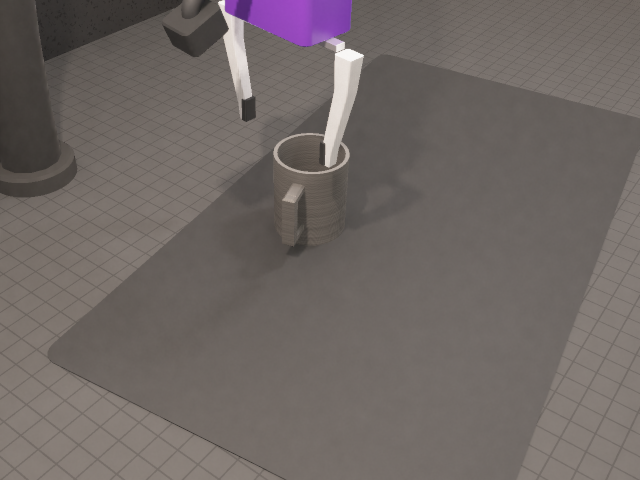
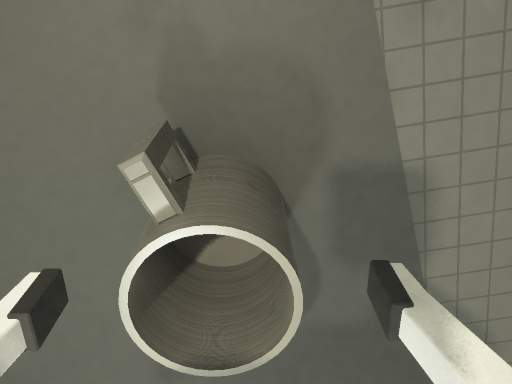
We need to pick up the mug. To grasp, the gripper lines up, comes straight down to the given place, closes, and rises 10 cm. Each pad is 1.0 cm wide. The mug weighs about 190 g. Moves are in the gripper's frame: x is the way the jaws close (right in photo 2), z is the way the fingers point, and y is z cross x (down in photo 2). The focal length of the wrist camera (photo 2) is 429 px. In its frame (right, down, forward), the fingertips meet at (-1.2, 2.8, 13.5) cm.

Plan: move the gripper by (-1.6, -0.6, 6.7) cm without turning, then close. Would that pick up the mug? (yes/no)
yes

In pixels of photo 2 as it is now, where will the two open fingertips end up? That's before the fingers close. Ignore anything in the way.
(85, 186) and (295, 182)
